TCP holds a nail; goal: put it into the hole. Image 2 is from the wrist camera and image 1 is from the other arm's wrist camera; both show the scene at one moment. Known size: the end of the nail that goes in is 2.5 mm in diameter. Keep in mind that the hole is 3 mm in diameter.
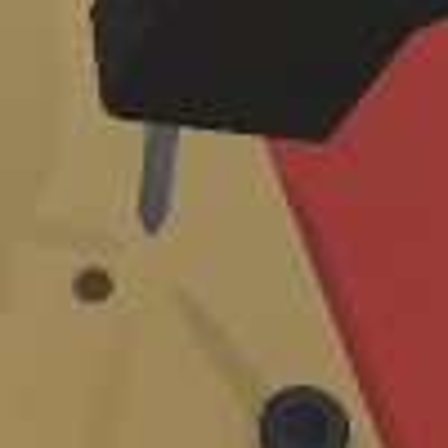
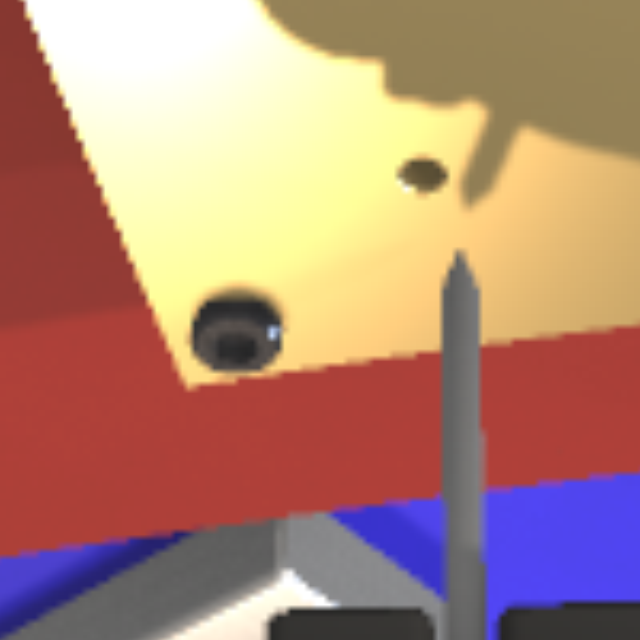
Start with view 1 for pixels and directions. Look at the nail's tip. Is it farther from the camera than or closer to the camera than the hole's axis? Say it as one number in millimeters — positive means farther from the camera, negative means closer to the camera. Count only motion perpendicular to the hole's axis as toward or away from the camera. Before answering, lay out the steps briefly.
View 1: tip at (150, 236), hole at (93, 284)
View 2: tip at (459, 250), hole at (422, 175)
Let g be the gap along the axis, d the offset away from view 1's camera, and s the offset to the right in view 1
s ≈ 4.2 mm
In view 1 it looks 4.1 mm out along the axis: 0.48 g + 0.88 d - 0.02 s = 4.1
In view 2 it looks 5.2 mm out along the axis: 0.68 g + 0.12 d + 0.73 s = 5.2
Solving: g = 2.5 mm, d = 3.4 mm
Answer: 3.4
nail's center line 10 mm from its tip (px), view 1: (158, 169)
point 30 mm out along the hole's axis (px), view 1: (109, 68)
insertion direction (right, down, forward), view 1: [-0.04, 0.67, 0.74]
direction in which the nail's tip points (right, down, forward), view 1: [-0.04, 0.67, 0.74]
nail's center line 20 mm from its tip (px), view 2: (462, 476)
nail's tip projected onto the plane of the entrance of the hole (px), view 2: (459, 225)
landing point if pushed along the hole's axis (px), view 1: (148, 252)
